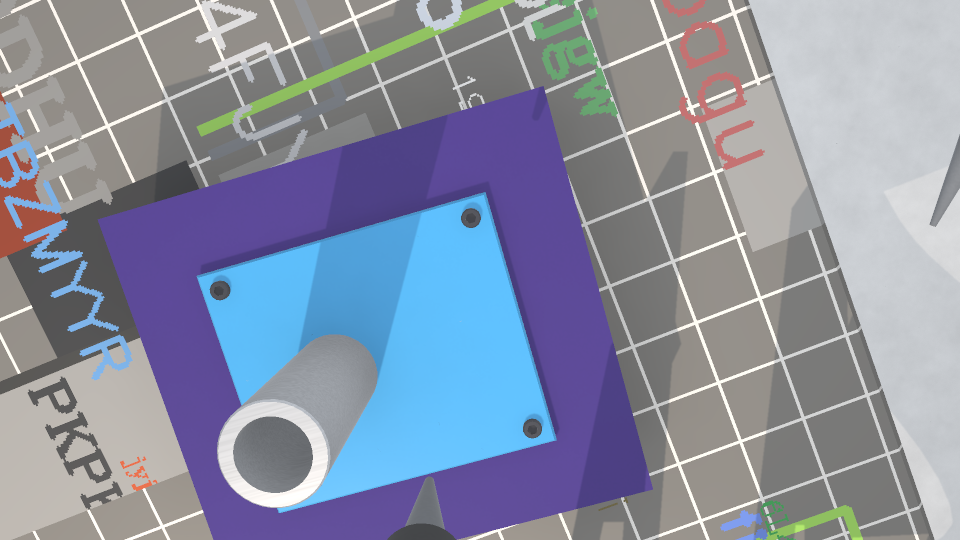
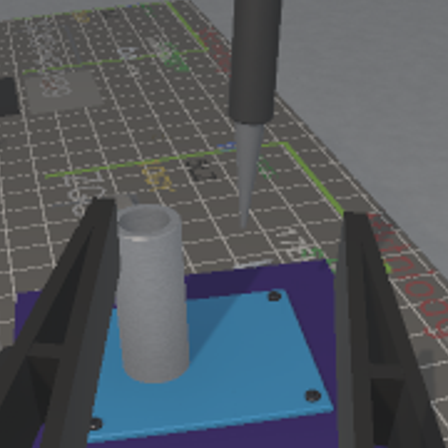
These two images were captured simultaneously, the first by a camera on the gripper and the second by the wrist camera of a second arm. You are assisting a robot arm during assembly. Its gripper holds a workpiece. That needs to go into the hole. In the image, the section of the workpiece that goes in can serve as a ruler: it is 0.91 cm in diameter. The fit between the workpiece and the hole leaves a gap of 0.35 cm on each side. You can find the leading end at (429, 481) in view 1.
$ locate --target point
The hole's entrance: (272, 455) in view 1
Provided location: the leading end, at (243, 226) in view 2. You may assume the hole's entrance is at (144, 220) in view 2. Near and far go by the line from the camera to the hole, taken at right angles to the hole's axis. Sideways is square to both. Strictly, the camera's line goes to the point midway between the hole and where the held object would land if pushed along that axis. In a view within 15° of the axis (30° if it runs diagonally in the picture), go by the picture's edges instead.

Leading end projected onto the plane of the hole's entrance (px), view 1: (430, 477)
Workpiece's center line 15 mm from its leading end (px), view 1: (426, 511)
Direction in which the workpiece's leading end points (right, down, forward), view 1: [-0.04, -0.07, 1.00]
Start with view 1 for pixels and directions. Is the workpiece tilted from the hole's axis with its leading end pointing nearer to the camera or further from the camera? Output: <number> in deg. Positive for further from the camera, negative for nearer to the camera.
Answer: 6
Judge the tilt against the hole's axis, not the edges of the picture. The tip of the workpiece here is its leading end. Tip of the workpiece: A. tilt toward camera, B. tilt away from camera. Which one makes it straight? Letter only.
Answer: A
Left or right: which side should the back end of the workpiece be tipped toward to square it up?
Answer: Left
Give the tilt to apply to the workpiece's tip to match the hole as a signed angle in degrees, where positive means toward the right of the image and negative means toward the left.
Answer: +2°
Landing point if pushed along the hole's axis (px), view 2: (243, 230)
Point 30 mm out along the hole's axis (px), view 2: (137, 132)
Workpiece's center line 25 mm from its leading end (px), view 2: (248, 149)
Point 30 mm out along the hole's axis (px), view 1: (214, 529)
